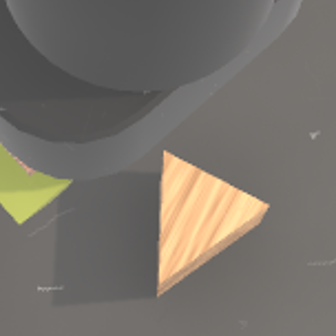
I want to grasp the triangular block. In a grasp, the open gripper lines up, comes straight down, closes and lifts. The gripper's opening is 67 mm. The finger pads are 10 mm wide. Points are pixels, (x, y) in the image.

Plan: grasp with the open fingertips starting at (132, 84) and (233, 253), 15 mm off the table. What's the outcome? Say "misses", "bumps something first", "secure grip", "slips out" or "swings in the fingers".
secure grip
